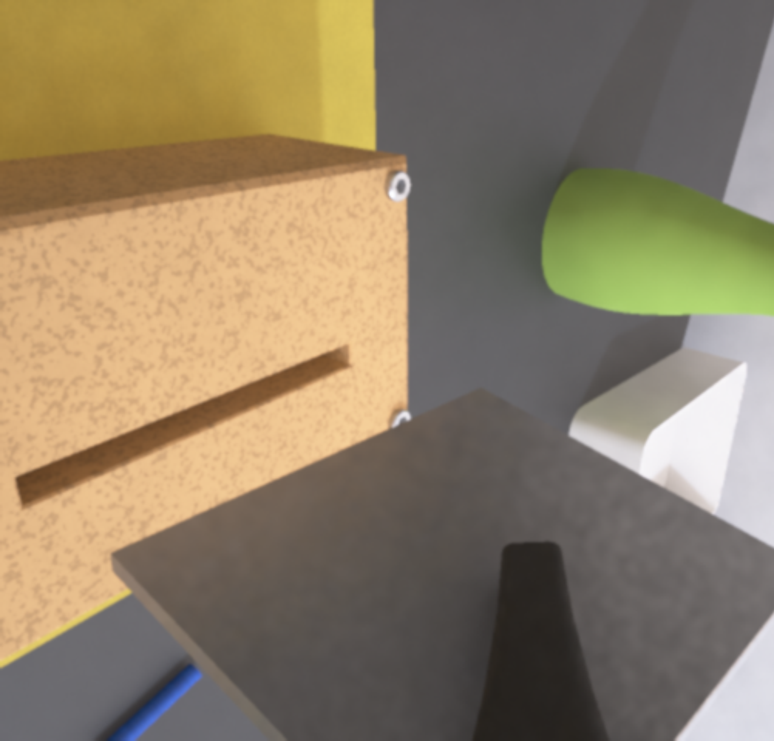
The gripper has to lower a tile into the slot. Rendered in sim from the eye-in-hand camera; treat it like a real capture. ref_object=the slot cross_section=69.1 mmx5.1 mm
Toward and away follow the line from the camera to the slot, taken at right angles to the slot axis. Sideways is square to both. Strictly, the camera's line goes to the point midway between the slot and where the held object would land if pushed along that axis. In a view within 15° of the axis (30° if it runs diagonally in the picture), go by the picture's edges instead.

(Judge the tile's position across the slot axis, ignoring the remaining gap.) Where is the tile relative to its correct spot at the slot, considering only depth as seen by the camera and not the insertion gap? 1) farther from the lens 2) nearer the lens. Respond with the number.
2
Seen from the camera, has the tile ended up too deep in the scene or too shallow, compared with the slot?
Too shallow
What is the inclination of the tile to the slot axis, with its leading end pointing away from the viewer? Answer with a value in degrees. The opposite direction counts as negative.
0.0
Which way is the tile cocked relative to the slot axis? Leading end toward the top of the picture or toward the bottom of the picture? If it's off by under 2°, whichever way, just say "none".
Up
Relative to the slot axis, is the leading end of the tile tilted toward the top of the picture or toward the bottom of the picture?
Up
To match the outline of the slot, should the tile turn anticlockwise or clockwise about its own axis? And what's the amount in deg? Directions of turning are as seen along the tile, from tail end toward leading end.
0.0°
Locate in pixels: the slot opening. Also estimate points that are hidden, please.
[216, 410]
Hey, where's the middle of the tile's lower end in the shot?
[332, 460]
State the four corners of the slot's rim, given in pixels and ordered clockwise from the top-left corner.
[16, 477], [350, 343], [351, 365], [23, 507]
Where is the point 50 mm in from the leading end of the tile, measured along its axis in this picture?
[609, 656]
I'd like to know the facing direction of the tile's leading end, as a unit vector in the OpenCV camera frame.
[-0.75, -0.39, 0.53]
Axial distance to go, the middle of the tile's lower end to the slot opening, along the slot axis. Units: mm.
36 mm
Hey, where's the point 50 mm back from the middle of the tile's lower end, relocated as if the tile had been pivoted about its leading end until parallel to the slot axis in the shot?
[637, 596]
